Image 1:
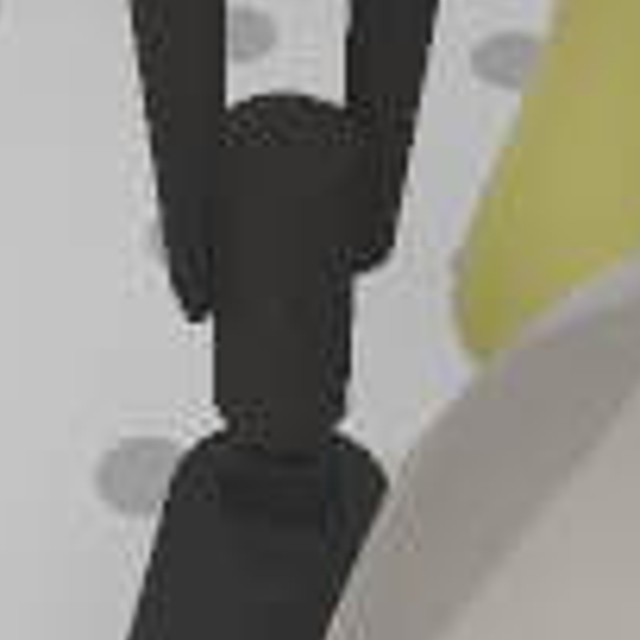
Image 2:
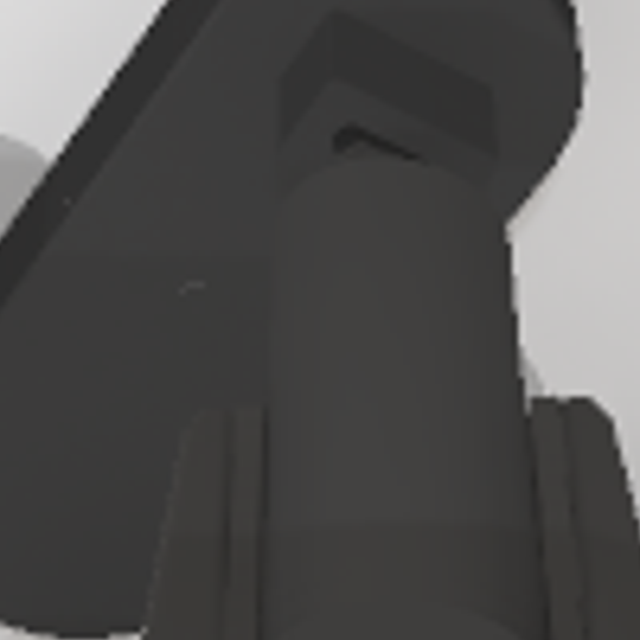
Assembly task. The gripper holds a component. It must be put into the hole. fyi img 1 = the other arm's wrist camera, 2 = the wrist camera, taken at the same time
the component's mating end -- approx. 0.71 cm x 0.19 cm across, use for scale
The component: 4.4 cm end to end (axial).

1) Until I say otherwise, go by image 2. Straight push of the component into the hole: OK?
No. Twist the component 3 degrees clockwise, as seen from its back end. Then slide it straight in.
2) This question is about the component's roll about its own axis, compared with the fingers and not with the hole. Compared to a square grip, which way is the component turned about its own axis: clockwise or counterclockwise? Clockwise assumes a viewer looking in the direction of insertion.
Clockwise
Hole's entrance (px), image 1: (278, 452)
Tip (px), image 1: (279, 450)
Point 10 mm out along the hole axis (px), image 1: (280, 389)
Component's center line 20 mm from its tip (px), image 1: (282, 320)
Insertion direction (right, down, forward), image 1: [-0.02, 0.64, 0.77]
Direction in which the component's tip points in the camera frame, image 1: [-0.02, 0.64, 0.77]
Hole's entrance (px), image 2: (388, 159)
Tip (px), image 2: (389, 165)
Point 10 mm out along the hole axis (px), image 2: (391, 258)
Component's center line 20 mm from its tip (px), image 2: (396, 374)
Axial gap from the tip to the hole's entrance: 0 mm
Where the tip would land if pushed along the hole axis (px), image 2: (389, 161)
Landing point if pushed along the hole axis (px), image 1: (279, 452)
